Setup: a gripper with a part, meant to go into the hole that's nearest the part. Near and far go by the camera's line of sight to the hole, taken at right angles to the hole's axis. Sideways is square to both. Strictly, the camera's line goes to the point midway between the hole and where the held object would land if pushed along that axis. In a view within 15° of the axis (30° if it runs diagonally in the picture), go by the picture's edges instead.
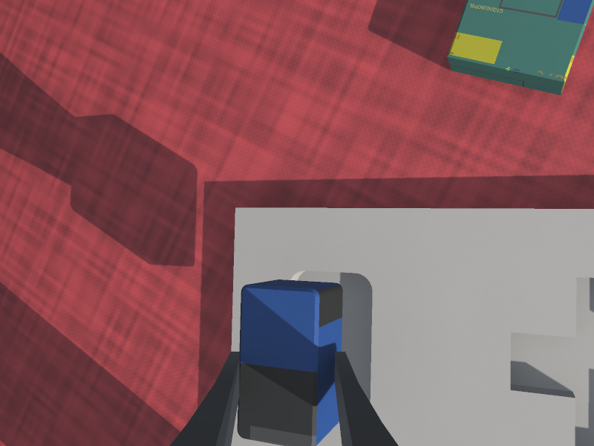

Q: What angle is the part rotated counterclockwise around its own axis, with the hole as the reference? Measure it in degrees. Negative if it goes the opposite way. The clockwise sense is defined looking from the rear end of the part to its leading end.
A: 0
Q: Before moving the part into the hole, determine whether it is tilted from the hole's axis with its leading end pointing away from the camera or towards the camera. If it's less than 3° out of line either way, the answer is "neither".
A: neither
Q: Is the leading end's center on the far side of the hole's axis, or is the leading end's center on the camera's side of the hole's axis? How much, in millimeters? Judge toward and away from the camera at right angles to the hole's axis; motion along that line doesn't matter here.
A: camera's side, 3.2 mm
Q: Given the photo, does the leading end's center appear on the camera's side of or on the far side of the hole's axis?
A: camera's side
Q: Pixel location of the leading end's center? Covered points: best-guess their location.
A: [306, 349]
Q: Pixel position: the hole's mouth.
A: [328, 342]
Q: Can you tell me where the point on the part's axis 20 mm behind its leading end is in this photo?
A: [277, 365]
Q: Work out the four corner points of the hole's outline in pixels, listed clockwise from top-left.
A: [289, 269], [372, 273], [369, 420], [285, 407]
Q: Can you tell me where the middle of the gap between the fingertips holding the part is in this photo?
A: [288, 363]
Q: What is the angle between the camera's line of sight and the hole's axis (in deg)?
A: 21°
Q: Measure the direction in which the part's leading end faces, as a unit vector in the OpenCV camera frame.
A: [0.37, 0.04, 0.93]
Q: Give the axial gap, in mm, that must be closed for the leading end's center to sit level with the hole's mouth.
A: 26.0 mm
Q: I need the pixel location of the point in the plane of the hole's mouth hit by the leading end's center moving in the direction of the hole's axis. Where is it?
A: [334, 334]
